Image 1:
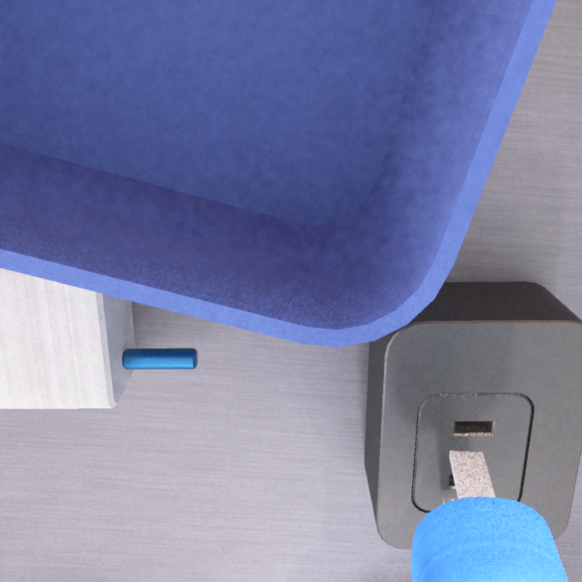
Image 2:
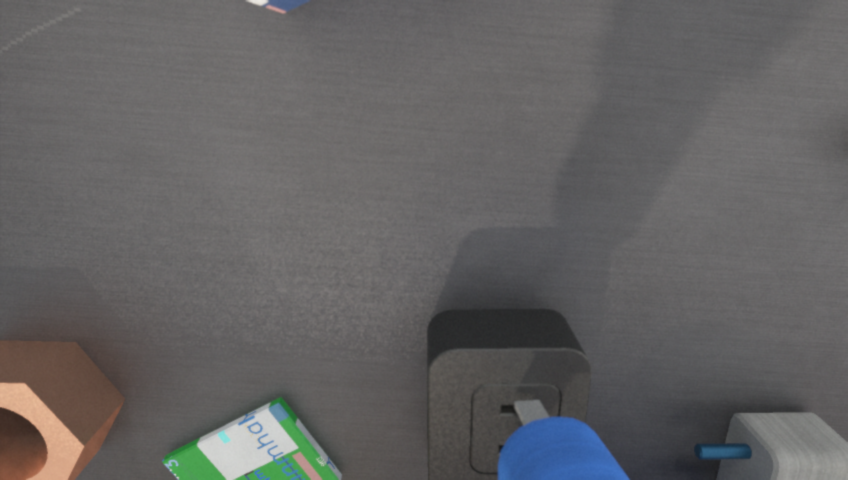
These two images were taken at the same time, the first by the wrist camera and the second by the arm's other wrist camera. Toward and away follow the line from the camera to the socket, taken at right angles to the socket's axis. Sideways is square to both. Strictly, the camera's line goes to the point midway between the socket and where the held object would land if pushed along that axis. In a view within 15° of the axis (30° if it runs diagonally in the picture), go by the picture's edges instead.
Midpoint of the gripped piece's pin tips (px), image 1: (461, 477)
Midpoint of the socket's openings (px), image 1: (471, 455)
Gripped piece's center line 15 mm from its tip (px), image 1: (475, 537)
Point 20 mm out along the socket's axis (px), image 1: (503, 524)
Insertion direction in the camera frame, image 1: [-0.01, -0.34, 0.94]
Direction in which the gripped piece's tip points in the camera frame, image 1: [0.08, -0.45, 0.89]
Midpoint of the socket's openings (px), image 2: (514, 430)
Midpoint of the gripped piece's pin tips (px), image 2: (525, 425)
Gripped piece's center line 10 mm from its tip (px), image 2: (537, 449)
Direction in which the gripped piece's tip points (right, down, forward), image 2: [-0.10, -0.21, 0.97]
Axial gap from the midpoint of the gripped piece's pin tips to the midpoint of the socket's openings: 2.3 mm
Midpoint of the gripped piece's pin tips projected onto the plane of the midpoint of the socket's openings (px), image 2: (523, 419)
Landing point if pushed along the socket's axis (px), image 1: (458, 470)

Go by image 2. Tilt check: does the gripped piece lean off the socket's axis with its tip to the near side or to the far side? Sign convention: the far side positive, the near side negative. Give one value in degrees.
+5

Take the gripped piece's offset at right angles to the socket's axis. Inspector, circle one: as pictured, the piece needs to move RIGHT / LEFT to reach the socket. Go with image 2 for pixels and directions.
Left

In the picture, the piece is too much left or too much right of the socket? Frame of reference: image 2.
Too much right

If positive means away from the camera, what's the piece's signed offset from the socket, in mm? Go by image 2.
-2.8 mm

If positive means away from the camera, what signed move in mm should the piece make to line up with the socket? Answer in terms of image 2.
+2.8 mm

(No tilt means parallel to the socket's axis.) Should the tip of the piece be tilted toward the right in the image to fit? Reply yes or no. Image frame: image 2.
yes

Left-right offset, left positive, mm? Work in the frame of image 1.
3.5 mm

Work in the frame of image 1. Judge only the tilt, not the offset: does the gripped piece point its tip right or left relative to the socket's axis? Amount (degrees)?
8° right

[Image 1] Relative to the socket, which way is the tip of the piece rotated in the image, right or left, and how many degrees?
Right, 8 degrees
